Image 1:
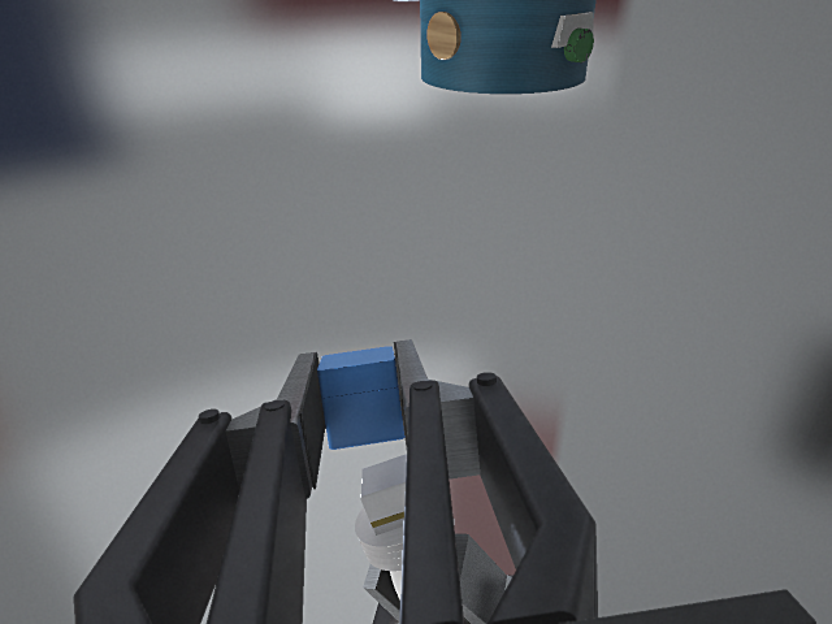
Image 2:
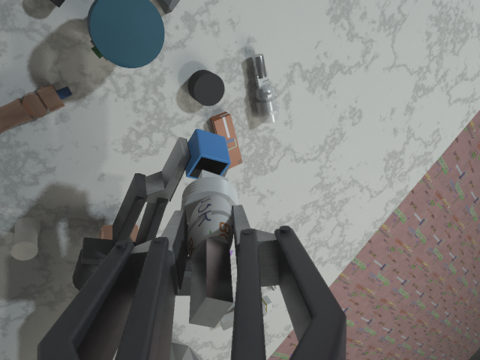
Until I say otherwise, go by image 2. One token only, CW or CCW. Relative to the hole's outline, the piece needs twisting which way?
CW
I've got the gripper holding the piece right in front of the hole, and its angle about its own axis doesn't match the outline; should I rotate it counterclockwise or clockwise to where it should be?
Rotate it 3° clockwise.
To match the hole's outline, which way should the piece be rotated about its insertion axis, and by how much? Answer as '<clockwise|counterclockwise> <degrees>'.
clockwise 3
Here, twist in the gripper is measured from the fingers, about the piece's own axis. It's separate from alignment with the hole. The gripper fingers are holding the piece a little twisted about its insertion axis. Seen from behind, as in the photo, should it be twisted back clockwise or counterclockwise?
Counterclockwise
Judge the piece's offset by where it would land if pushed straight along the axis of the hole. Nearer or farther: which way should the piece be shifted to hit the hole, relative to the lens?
Farther
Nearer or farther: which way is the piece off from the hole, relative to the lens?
Nearer
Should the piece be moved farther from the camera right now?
Yes
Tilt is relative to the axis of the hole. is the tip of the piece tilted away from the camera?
yes
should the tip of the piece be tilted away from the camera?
no
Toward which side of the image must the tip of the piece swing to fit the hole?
Left
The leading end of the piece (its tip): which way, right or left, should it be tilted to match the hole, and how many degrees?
Left, 5°
